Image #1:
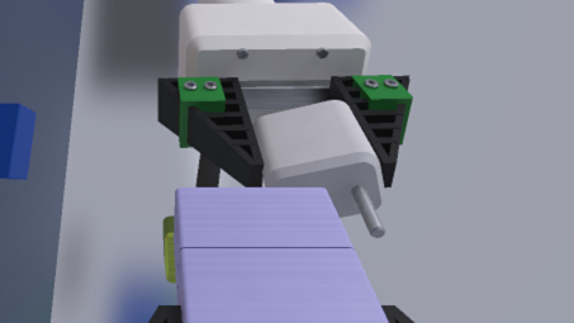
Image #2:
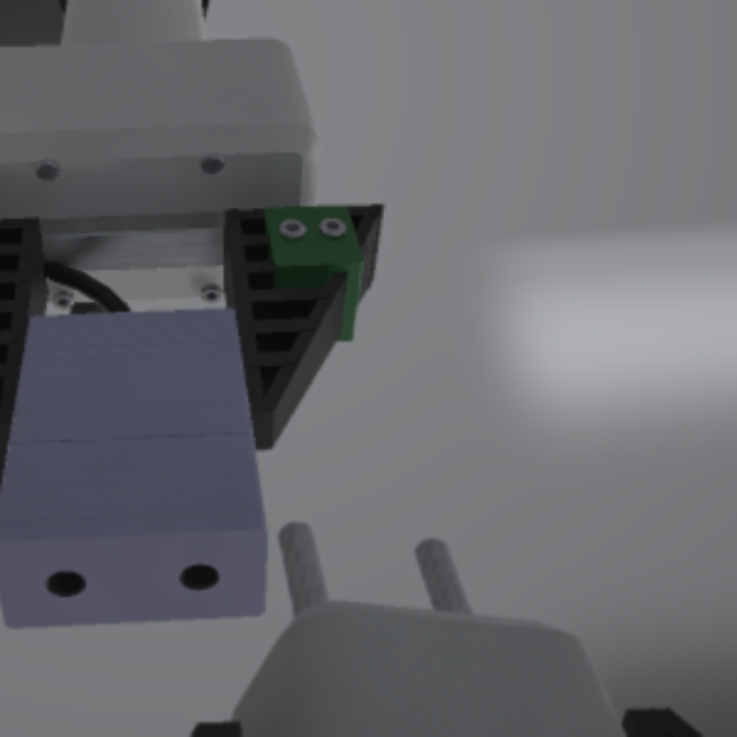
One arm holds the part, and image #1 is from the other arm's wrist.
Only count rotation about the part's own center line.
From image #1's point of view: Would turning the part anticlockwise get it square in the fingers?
No
